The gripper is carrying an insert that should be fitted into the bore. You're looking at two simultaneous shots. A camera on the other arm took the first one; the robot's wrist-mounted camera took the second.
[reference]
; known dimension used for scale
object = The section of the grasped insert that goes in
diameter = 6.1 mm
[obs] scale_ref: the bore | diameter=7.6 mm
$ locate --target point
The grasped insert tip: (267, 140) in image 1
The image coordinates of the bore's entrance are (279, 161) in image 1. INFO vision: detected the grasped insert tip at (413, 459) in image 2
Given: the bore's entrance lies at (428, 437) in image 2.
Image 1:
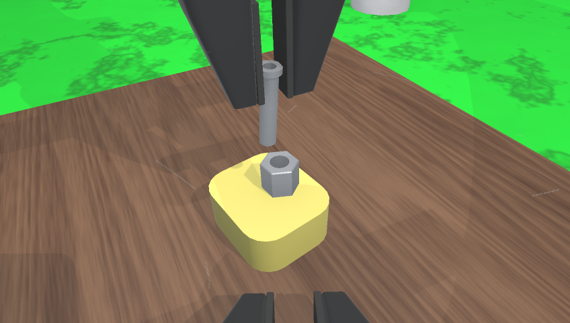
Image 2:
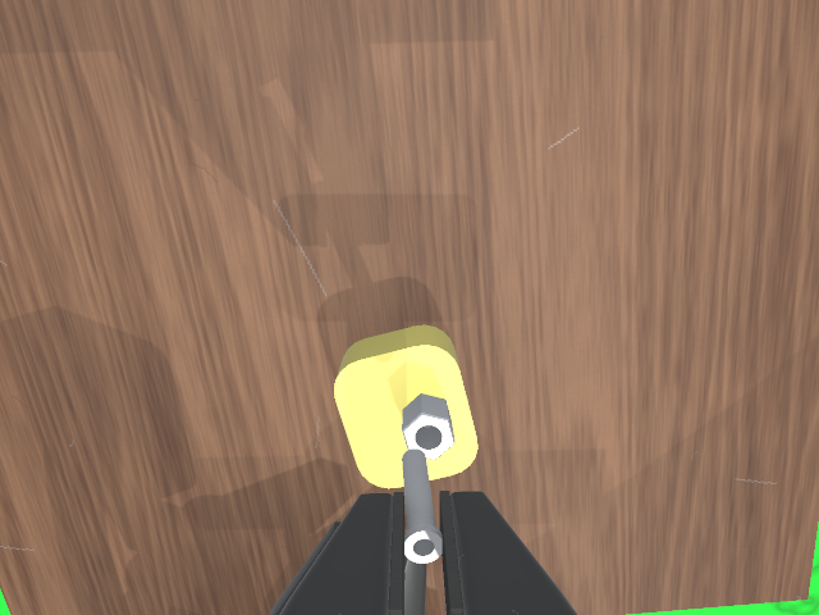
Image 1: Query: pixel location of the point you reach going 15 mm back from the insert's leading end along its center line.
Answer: (268, 106)
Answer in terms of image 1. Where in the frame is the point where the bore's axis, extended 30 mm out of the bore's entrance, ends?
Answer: (276, 92)
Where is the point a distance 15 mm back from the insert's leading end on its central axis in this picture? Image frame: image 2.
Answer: (418, 498)
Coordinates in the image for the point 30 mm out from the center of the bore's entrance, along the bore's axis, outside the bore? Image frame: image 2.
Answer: (433, 508)
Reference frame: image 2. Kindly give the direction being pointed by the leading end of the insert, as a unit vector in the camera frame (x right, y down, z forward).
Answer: [-0.06, -0.33, 0.94]
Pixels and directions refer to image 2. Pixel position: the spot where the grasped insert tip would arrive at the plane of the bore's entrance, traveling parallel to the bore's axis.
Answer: (413, 436)
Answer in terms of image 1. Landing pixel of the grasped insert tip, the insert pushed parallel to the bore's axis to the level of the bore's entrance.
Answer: (269, 164)
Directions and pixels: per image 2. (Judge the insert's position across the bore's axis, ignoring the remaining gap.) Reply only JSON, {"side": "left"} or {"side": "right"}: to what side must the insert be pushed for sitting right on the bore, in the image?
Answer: {"side": "right"}
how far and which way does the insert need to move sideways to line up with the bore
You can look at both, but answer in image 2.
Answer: 4.2 mm right
